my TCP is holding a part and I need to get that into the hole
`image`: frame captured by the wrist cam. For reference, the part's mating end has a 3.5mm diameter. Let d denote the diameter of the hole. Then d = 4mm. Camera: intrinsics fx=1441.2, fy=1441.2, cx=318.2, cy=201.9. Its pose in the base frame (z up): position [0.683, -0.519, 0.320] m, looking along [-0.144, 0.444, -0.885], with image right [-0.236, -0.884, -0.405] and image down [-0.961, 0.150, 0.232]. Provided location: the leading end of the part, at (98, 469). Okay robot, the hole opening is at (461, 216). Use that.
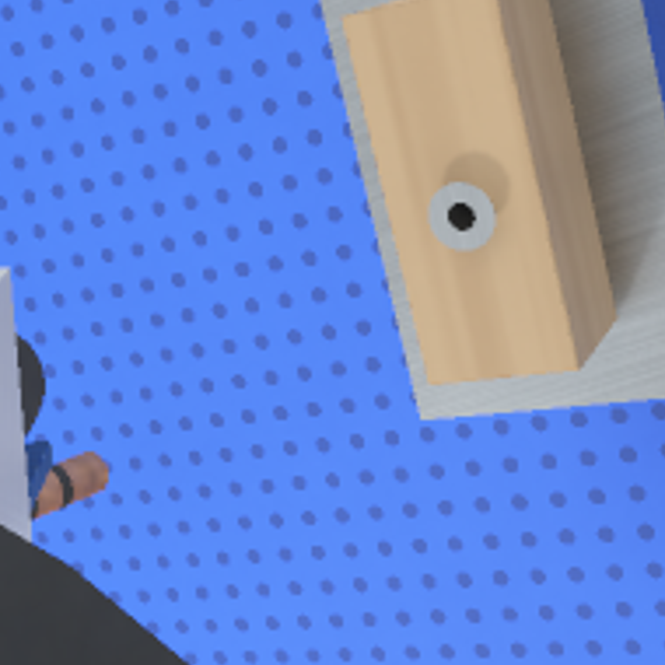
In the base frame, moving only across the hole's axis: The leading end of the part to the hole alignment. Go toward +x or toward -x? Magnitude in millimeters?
-x, 0.8 mm
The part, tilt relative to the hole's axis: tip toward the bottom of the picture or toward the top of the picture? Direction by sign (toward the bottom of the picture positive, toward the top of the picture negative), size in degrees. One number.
+1
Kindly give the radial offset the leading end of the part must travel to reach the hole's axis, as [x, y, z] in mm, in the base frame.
[-0.8, -1.8, 0.0]
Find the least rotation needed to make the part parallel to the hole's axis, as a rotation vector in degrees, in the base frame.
[16, -5, 0]
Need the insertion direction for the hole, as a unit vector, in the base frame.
[0.00, 0.00, -1.00]
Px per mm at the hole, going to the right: 7.0
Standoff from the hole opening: 88.6 mm
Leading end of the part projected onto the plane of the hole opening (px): (448, 213)
